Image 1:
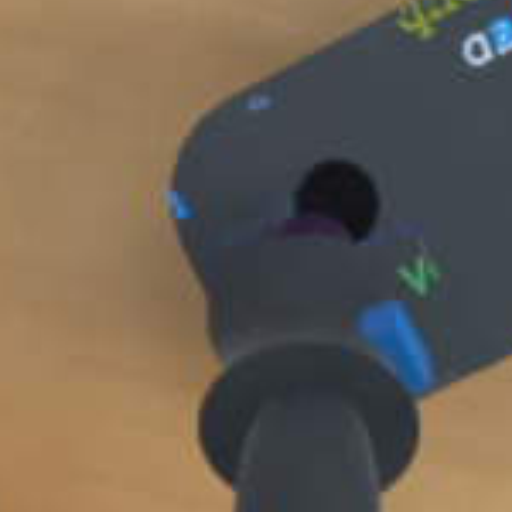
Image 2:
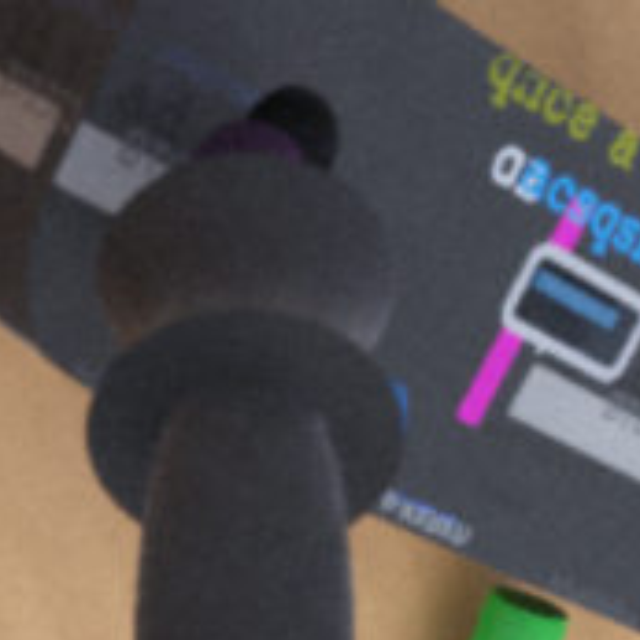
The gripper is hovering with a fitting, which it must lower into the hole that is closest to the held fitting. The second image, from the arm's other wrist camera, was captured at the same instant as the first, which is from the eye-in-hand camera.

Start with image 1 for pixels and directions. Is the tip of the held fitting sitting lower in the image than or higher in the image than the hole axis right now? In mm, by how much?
4.0 mm lower
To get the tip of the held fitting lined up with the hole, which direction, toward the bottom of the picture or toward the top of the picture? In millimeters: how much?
4.0 mm up
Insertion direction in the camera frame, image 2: [-0.51, -0.49, 0.71]
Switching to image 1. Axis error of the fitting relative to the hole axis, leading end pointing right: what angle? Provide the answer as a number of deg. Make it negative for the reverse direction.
-0.2
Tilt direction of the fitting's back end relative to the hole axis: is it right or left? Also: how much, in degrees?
0.2° right
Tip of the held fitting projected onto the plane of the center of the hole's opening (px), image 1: (312,246)
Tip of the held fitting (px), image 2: (246,169)
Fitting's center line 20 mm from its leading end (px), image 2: (245,359)
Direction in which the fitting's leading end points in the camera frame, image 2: [0.00, -0.79, 0.61]
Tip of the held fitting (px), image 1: (312,246)
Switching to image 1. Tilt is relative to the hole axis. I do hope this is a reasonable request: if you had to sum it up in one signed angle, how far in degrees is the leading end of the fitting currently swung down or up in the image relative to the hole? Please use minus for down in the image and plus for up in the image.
+34.6°
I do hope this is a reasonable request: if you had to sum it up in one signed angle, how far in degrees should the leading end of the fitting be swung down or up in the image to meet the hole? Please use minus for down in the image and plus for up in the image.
-34.6°
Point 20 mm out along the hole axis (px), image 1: (333,200)
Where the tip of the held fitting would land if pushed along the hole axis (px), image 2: (230,160)
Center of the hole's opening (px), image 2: (286,148)
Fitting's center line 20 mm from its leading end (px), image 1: (309,377)
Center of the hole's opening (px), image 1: (335,205)
